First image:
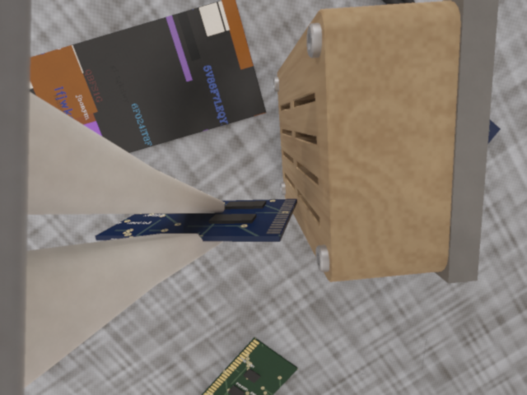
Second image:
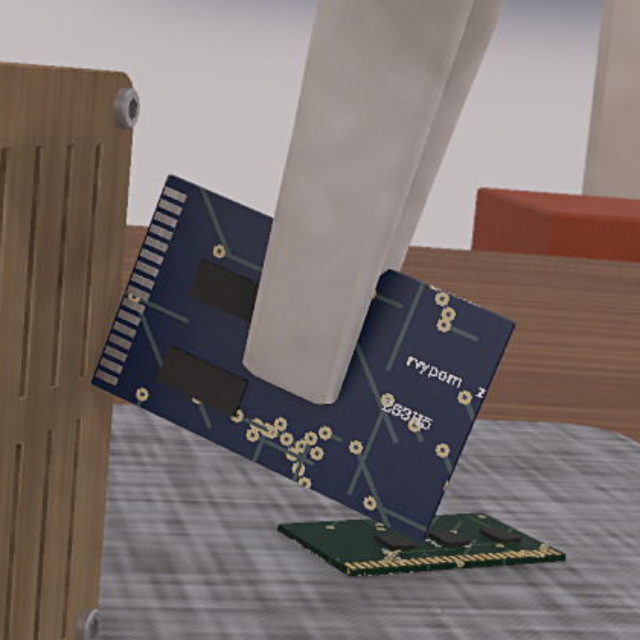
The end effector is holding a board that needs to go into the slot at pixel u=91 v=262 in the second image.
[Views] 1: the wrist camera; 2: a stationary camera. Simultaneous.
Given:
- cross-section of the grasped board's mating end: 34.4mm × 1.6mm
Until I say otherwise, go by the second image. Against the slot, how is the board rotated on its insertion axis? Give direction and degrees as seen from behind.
Clockwise 2.1°
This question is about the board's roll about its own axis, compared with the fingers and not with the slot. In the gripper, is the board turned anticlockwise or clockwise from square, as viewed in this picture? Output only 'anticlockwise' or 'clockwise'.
clockwise
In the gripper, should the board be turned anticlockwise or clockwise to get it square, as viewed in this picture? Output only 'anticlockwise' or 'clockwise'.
anticlockwise
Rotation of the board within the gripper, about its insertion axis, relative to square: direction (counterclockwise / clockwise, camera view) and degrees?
clockwise, 18.4°
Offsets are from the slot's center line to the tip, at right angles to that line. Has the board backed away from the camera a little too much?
Yes
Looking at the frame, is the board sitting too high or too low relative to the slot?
Too low
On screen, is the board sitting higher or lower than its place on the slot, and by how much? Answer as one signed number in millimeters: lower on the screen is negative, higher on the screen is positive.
-1.9 mm
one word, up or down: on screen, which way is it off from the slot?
down
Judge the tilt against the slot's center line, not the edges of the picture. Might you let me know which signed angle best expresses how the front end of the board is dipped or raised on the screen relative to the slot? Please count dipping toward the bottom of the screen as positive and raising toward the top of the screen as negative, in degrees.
-16.0°
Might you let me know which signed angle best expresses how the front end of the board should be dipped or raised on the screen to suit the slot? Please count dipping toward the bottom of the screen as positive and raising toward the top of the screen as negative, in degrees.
+16.0°
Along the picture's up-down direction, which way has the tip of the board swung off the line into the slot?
Upward
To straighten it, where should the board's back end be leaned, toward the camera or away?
It should be leaned toward the camera.
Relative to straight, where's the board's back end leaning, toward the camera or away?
It's leaning away from the camera.
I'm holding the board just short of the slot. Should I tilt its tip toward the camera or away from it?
Away from the camera.
